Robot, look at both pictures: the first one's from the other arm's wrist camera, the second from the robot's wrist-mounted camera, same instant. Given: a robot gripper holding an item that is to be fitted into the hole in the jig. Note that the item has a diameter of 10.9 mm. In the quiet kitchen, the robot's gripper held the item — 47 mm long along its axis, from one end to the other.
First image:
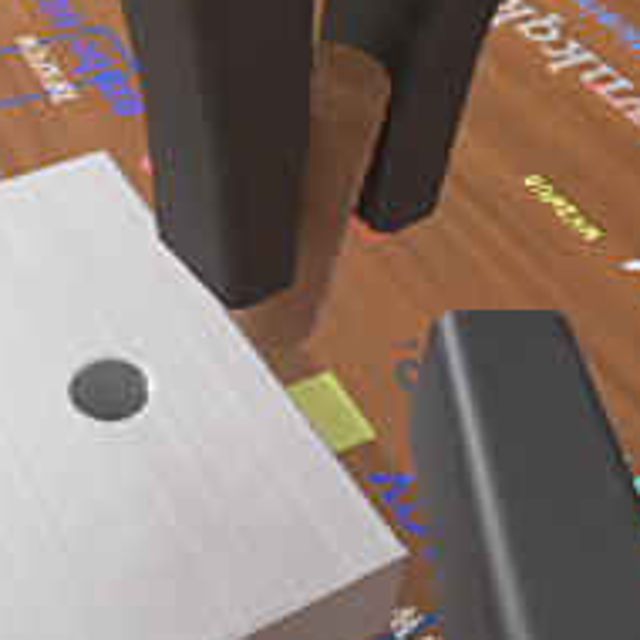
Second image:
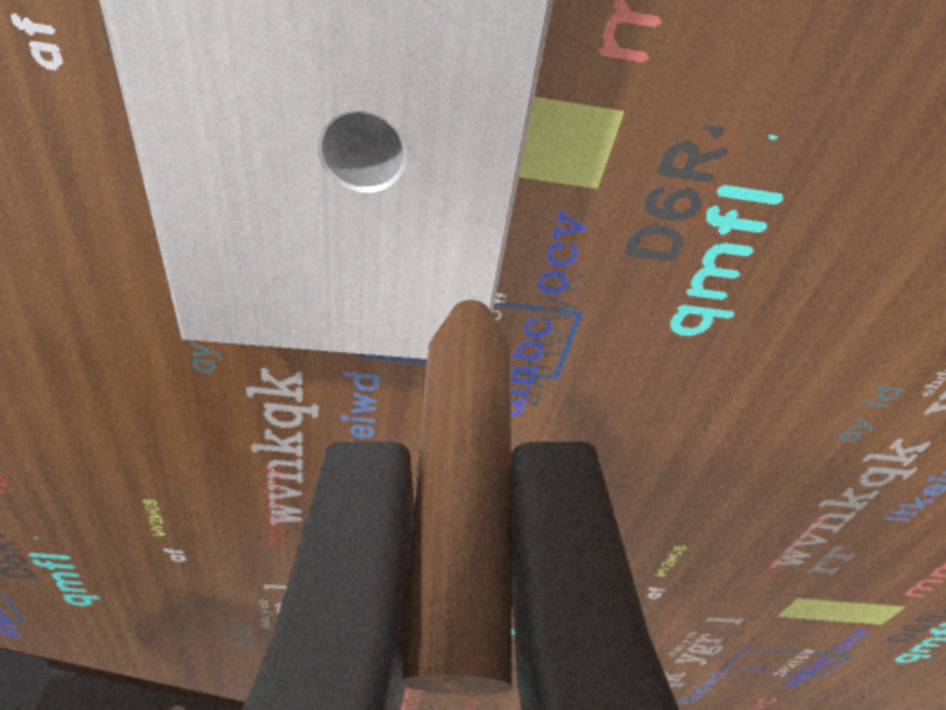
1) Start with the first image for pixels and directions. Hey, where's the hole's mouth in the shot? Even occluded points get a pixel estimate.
[111, 387]

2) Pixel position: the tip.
[268, 337]

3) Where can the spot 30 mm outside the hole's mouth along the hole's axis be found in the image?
[104, 230]

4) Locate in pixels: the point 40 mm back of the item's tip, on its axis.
[323, 126]

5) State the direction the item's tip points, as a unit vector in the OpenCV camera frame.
[-0.08, 0.65, 0.75]

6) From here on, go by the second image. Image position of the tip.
[471, 311]

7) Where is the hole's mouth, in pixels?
[362, 153]

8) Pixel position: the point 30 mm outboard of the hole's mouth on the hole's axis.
[333, 294]

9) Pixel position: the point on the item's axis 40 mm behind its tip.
[458, 615]

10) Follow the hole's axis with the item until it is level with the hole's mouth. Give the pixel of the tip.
[470, 245]

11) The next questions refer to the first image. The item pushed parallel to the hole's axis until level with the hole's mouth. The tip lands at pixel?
[261, 413]

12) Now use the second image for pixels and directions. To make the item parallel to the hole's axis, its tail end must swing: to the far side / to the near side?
Near side

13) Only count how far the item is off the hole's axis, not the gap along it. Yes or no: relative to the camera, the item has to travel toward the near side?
Yes

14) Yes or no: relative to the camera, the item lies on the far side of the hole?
Yes

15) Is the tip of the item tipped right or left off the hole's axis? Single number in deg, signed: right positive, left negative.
1.2

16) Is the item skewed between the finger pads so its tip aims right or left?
Right

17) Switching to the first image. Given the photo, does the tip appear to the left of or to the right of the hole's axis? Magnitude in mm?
Right, 21.0 mm

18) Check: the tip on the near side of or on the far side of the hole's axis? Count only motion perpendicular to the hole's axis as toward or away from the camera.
Near side

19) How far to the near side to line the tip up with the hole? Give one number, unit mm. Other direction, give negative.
-3.7
